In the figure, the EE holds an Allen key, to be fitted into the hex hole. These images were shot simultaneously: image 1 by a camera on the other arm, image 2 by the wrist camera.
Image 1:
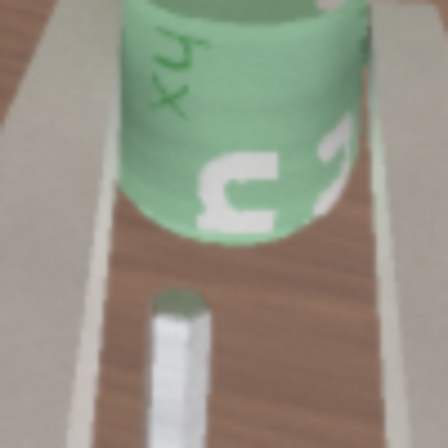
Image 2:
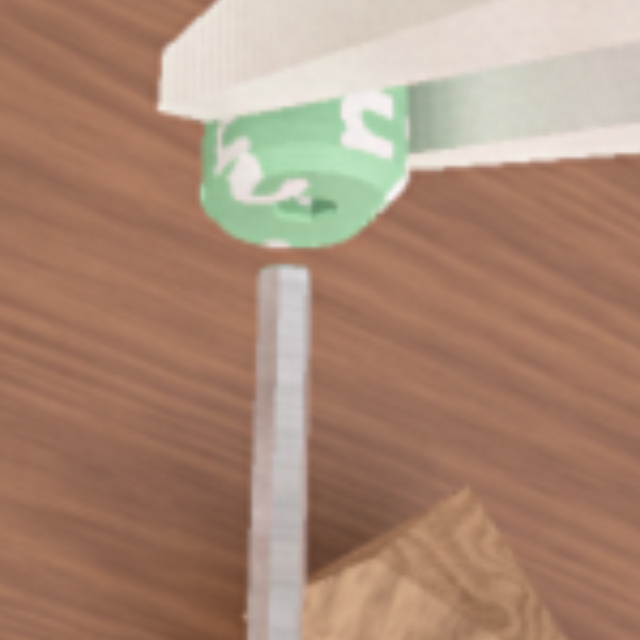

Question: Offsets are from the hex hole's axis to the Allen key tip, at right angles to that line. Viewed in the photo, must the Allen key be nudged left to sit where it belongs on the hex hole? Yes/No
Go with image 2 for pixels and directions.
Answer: No

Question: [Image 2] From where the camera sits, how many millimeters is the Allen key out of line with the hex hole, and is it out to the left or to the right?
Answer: 1.4 mm, to the left

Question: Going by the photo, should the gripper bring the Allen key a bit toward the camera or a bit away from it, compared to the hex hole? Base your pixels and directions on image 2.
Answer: A bit away from the camera, 4.5 mm.
